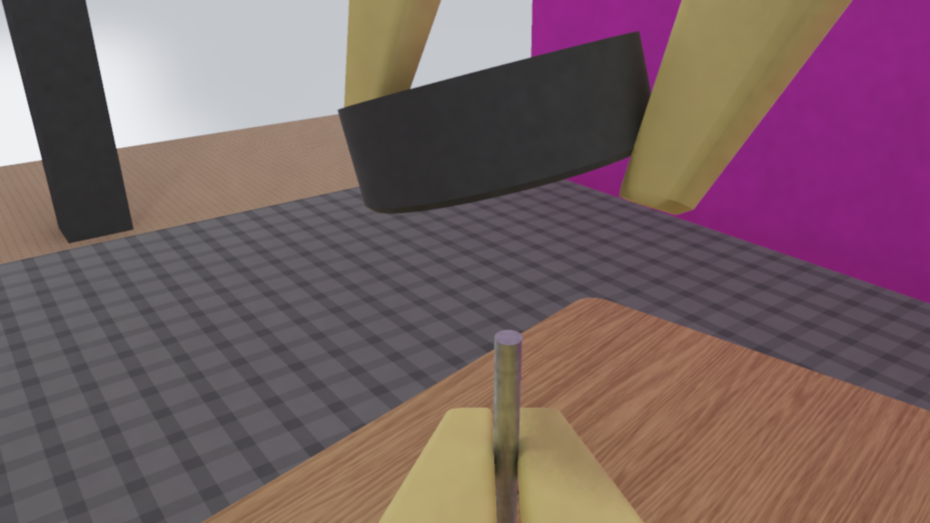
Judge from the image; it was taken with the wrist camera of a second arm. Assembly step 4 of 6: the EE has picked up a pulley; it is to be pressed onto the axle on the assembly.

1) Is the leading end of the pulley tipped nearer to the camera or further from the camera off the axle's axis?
nearer
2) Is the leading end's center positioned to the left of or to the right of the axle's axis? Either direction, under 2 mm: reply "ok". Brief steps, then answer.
Leading end at [510, 172], axle at [508, 337]
Gap along the axis ≈ 20.0 mm
Pushed straight on, it lands at [507, 315]
Its miss has a component of 1.9 px to the left
Scale that way ≈ 7.76 px/mm
Offset = 1.9 / 7.76 = 0.2 mm
Answer: ok
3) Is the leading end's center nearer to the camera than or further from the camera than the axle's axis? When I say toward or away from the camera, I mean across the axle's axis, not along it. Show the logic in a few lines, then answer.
Leading end at [510, 172], axle at [508, 337]
Gap along the axis ≈ 20.0 mm
Pushed straight on, it lands at [507, 315]
Its miss has a component of 21.9 px further from the camera
Scale that way ≈ 4.1 px/mm
Offset = 21.9 / 4.1 = 5.3 mm
Answer: further
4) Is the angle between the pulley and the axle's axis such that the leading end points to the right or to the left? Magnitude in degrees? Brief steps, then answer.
Leading end at [510, 172]
10 mm back along its center line: [490, 89]
If it were straight, that would be at [512, 89]
The difference has a component of 22.0 px to the left
At about 8.67 px/mm, that's 22.0 / 8.67 = 2.5 mm
Its rear end leans asin(2.5 / 10) = 14° that way, so its leading end points to the right
Answer: right, 14°
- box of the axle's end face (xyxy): [494, 329, 522, 345]
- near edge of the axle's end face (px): [508, 345]
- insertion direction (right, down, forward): [0.00, 0.89, 0.45]
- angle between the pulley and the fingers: 33°
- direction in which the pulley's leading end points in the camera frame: [0.24, 0.94, 0.22]
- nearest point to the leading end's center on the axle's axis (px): [511, 188]
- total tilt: 19°
